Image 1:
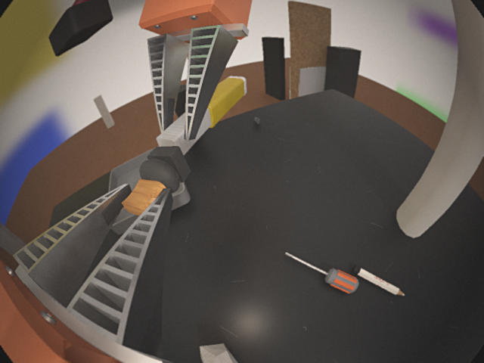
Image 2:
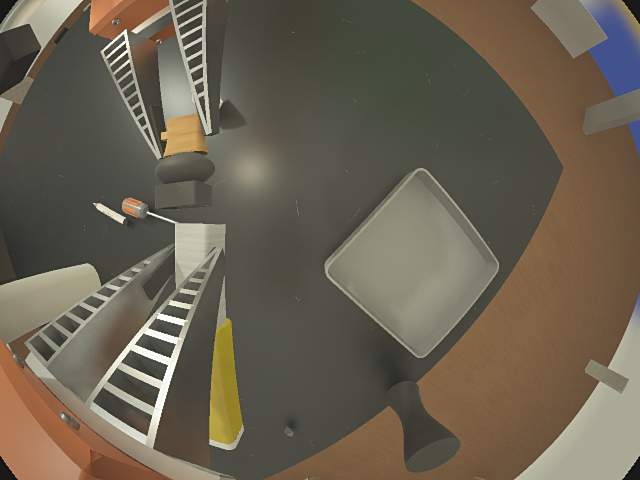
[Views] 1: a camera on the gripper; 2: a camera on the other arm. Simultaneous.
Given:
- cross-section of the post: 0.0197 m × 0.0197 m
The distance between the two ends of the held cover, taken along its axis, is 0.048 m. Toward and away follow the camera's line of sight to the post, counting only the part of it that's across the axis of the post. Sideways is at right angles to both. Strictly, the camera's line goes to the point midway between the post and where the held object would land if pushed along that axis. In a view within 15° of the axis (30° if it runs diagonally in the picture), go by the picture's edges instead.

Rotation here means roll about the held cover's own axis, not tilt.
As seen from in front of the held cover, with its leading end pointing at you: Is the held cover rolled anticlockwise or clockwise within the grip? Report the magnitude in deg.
clockwise, 11°
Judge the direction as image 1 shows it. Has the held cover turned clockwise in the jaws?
no
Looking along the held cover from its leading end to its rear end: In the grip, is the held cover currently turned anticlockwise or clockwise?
clockwise
